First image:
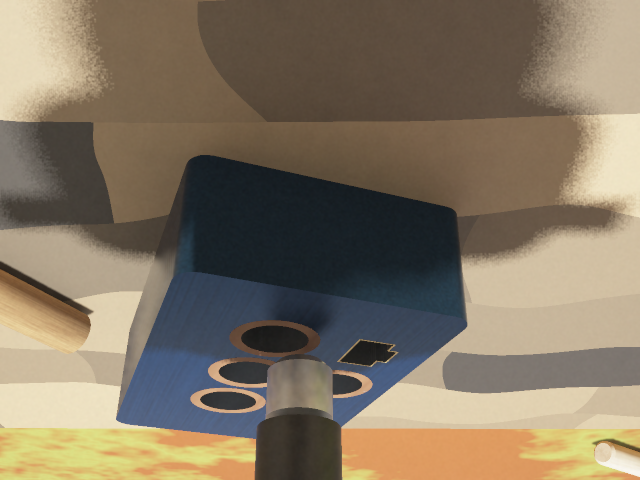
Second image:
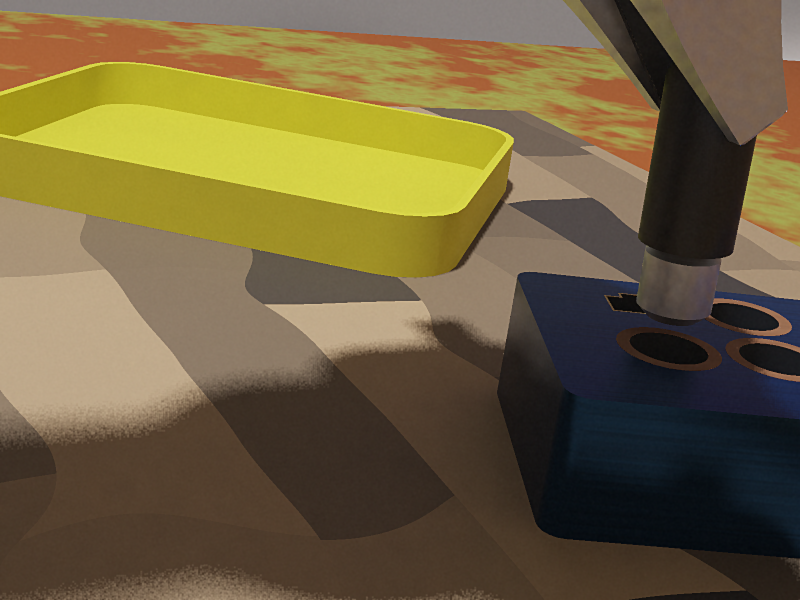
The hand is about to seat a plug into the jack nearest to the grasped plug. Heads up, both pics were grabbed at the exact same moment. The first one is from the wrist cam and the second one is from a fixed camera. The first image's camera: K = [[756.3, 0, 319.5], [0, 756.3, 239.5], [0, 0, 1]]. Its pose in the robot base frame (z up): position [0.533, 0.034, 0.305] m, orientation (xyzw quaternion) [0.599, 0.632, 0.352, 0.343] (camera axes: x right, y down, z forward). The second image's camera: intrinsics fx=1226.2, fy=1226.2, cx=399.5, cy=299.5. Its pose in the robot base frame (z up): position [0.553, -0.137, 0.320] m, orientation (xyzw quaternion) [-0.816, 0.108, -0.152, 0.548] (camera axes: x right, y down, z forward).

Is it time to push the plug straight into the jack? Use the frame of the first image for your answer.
No. Shift the plug 5 mm left and 3 mm toward the camera. Then push it straight in.
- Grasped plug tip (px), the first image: (300, 363)
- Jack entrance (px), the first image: (274, 339)
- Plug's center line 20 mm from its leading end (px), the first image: (298, 459)
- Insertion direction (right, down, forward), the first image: [0.01, -0.86, 0.52]
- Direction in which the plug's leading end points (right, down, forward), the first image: [0.00, -0.84, 0.55]
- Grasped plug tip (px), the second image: (671, 316)
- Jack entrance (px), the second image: (668, 348)
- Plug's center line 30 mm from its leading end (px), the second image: (701, 155)
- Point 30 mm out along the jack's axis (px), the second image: (705, 186)
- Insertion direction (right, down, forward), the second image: [-0.13, 0.93, 0.35]
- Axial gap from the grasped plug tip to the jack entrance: 4 mm
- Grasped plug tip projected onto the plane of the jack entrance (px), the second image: (667, 335)
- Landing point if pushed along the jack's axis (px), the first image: (300, 346)
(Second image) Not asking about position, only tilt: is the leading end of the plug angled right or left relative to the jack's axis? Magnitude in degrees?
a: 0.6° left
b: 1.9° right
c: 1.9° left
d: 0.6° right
b
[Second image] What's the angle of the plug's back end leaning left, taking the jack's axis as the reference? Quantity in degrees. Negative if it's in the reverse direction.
1.9
